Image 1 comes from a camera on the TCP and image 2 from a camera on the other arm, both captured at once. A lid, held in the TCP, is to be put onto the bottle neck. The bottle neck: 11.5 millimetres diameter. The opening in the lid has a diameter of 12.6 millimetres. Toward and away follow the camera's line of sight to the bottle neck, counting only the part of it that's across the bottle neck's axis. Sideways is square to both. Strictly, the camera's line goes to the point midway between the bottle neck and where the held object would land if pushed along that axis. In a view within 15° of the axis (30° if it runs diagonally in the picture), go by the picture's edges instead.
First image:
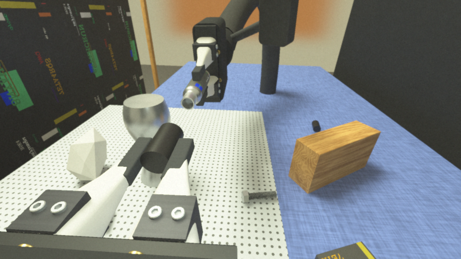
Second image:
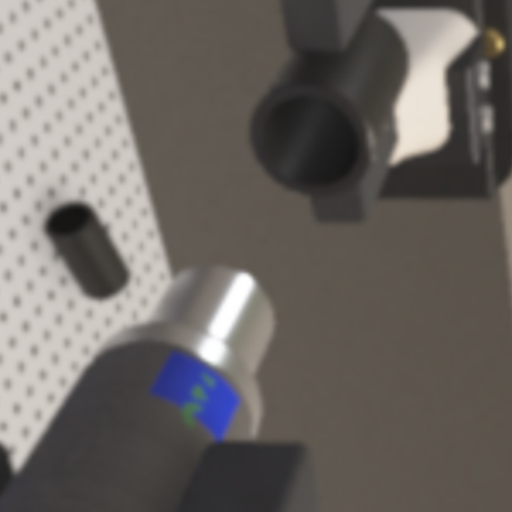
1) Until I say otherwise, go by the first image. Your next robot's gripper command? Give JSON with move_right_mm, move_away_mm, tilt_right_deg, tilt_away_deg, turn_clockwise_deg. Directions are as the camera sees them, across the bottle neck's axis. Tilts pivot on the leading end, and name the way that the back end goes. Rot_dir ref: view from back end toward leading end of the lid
{"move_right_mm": 0.0, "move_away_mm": 0.0, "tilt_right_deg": 0, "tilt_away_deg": 0, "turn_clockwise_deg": 0}
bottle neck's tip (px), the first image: [187, 103]
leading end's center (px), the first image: [171, 132]
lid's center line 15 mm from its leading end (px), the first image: [163, 147]
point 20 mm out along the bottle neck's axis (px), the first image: [180, 115]
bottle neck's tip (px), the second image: [219, 313]
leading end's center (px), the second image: [310, 142]
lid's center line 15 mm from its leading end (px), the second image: [335, 95]
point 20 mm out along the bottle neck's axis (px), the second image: [267, 222]
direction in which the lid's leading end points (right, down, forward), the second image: [-0.07, 0.56, -0.83]
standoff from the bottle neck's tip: 42 mm
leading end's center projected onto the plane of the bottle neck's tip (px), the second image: [219, 313]
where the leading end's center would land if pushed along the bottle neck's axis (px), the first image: [187, 103]
